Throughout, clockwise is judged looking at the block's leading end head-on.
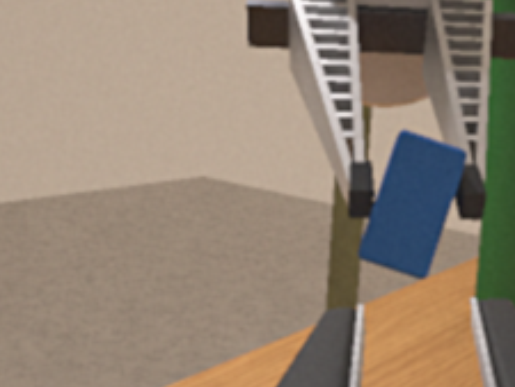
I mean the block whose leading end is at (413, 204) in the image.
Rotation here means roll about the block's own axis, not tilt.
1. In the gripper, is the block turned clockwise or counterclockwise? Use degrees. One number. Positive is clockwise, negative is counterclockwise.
18

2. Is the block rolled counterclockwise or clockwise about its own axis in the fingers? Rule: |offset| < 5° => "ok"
Clockwise
